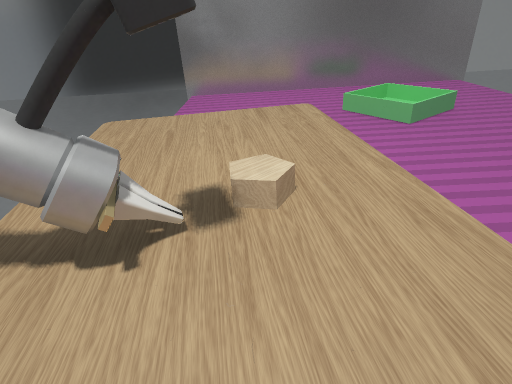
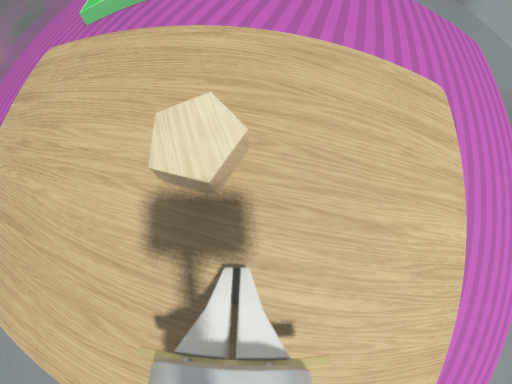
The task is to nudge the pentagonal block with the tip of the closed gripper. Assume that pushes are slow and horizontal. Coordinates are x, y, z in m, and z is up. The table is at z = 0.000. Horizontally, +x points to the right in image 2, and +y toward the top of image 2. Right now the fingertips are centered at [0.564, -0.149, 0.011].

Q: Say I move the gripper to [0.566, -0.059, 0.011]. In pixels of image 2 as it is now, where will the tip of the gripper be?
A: [242, 136]

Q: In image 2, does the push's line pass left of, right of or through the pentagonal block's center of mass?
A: Right of it

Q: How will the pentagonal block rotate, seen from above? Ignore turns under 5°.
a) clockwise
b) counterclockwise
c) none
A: b

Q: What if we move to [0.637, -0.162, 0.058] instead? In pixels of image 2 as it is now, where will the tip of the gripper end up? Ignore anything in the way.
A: [387, 294]

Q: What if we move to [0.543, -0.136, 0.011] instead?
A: [203, 247]

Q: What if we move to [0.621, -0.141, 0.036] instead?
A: [339, 253]

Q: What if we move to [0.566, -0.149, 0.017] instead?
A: [238, 270]

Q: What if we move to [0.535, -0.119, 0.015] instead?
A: [191, 219]
